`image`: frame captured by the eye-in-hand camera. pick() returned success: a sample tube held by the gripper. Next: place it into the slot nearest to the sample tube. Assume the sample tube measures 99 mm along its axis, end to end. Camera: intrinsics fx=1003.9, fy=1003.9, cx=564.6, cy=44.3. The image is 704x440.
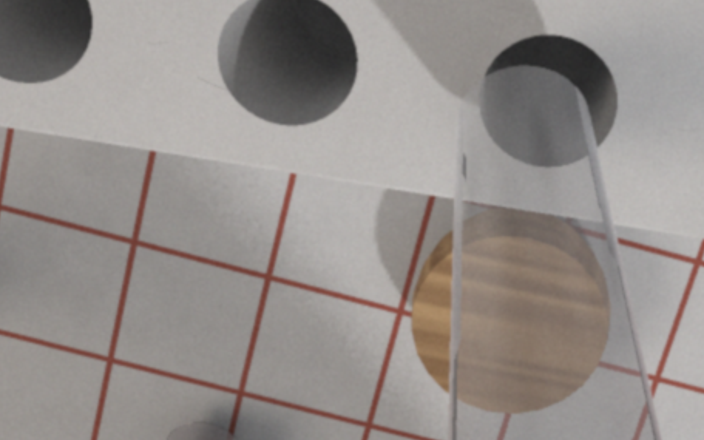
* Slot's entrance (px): (548, 102)
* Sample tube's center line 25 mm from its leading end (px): (533, 230)
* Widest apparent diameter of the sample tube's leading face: 120 px
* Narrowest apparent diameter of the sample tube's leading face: 104 px
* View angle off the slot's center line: 17.1°
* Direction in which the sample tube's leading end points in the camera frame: [-0.09, -0.42, 0.90]
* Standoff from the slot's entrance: 0.0098 m
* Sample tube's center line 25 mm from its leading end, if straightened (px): (514, 192)
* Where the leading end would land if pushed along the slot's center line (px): (525, 101)
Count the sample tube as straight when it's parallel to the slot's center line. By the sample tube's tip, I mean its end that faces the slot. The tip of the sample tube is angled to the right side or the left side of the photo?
It is angled to the left side.
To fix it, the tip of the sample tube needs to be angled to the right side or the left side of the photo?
It needs to be angled to the right side.
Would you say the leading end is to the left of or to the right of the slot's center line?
Left
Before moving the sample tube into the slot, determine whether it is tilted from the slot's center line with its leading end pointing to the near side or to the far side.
Near side
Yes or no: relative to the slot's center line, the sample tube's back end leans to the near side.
No
